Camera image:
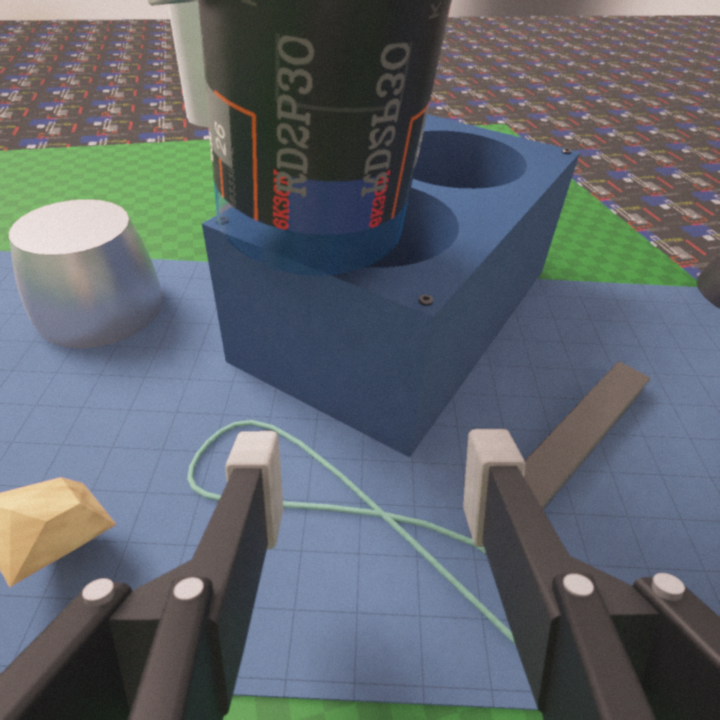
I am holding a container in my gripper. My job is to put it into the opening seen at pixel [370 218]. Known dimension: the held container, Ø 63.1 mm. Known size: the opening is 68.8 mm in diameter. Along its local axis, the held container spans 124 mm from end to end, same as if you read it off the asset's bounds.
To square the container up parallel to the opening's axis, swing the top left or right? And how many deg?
left, 5 degrees
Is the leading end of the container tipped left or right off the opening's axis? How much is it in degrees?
left, 5 degrees
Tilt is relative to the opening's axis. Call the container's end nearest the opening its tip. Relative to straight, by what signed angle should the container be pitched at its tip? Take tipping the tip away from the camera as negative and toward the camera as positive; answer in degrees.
+6°
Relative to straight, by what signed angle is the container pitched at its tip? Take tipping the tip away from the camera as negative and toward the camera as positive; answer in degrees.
-6°
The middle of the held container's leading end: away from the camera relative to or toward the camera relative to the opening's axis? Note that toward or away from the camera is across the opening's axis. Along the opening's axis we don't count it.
toward
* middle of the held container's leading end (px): [310, 219]
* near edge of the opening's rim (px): [373, 267]
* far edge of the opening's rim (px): [368, 180]
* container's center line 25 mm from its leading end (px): [315, 151]
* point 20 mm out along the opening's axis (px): [373, 168]
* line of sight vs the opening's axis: 62 degrees
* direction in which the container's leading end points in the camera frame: [-0.12, 0.66, 0.74]
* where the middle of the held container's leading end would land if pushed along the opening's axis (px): [311, 246]
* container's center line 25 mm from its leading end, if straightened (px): [309, 147]
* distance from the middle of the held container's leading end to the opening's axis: 30.7 mm
